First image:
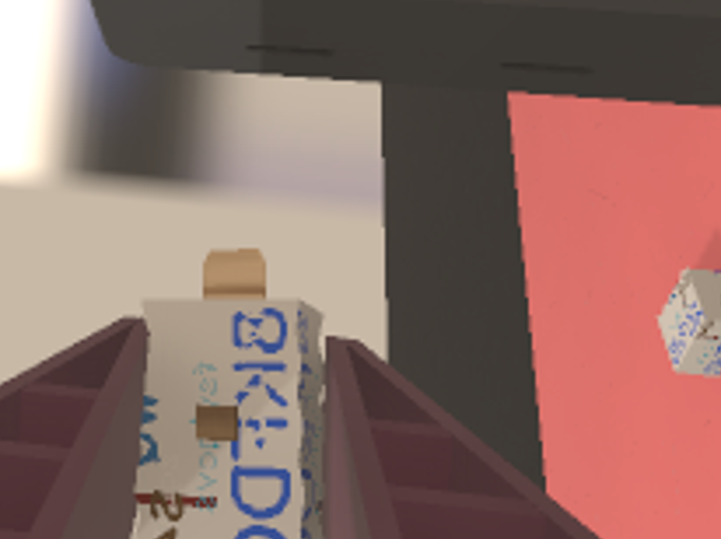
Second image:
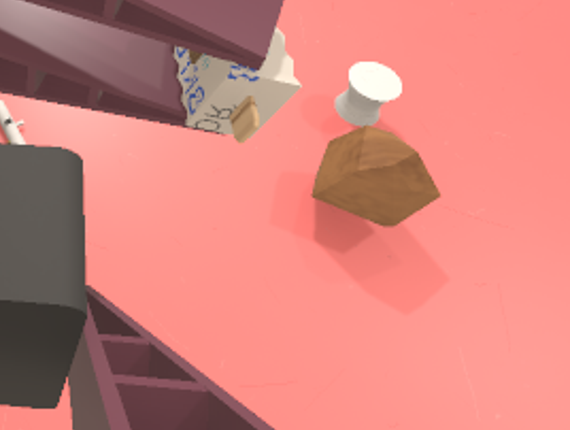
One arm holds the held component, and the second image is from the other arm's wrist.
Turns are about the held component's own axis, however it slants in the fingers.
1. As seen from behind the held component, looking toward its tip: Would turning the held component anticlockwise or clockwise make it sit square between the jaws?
clockwise
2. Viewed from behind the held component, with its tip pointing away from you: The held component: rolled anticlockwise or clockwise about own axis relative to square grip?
anticlockwise
